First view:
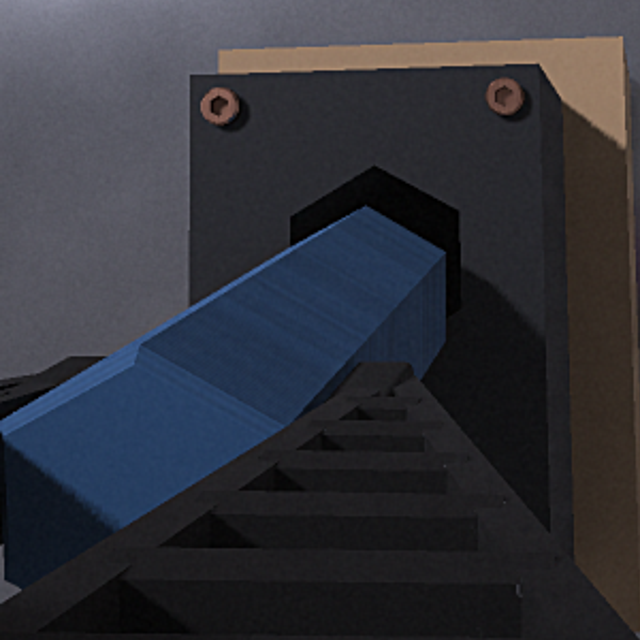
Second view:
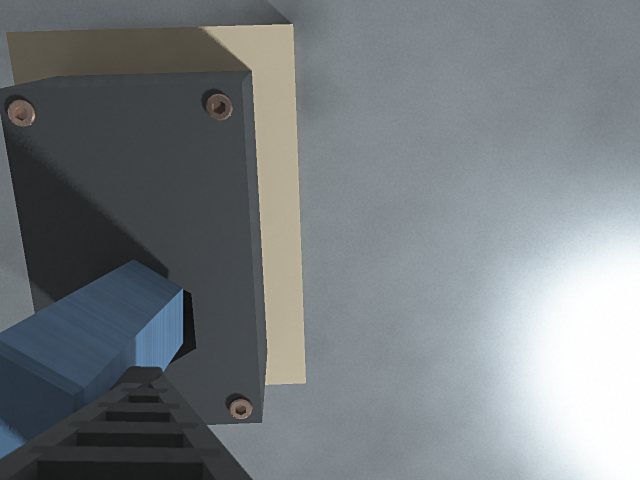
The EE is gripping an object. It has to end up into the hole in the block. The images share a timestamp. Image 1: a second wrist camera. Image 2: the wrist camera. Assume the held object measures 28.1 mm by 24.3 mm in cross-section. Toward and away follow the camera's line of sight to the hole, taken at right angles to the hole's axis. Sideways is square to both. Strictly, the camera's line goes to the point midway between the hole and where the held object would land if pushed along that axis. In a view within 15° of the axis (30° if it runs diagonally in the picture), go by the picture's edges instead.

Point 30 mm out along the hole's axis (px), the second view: (112, 381)
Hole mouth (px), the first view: (375, 262)
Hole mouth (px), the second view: (141, 323)
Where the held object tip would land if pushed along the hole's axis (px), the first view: (376, 292)

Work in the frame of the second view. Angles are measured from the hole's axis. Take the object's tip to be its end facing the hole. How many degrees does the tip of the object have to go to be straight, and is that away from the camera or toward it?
10°, toward the camera

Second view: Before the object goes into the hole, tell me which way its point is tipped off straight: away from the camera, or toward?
Away

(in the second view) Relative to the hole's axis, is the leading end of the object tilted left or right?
Right
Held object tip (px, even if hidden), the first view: (368, 293)

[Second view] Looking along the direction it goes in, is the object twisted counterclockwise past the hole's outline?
No.

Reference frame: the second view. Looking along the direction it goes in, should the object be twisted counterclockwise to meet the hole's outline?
Yes.
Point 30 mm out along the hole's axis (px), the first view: (316, 264)
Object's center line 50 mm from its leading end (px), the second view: (64, 375)
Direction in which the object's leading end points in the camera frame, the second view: [-0.02, -0.12, 0.99]
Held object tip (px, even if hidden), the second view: (135, 313)

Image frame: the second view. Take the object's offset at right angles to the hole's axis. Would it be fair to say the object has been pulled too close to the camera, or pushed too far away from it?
pulled

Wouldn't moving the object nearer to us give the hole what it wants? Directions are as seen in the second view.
No
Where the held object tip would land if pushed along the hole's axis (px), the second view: (139, 306)
